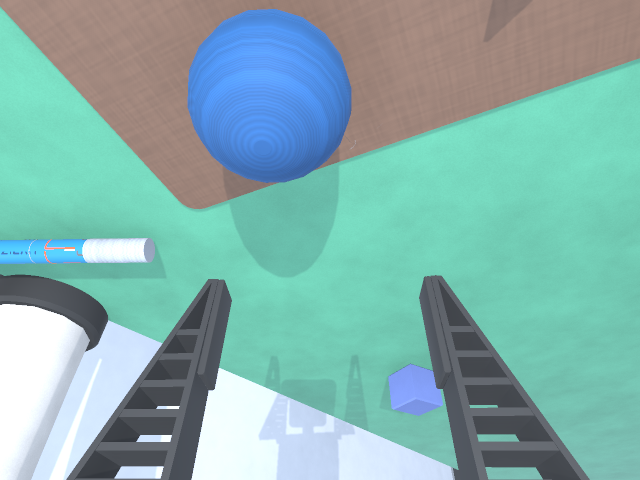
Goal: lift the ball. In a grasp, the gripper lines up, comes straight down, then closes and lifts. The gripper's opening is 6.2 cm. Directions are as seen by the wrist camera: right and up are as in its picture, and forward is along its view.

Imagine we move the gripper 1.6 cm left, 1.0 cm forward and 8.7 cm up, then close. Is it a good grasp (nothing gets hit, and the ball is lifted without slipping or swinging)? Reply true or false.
false
